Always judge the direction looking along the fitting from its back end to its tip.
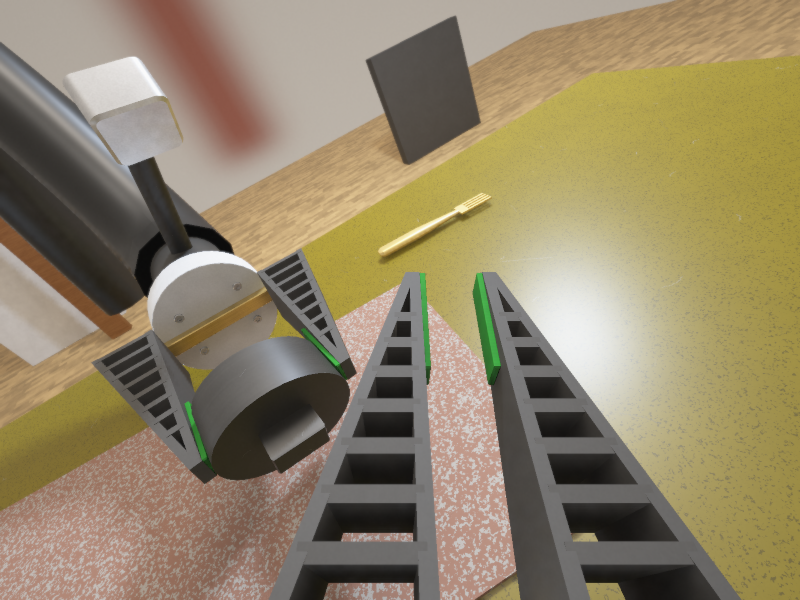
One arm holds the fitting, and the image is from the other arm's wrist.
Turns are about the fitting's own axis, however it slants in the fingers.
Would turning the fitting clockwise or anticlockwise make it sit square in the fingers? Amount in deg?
7° clockwise
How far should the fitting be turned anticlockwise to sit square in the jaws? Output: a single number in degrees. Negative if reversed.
-7
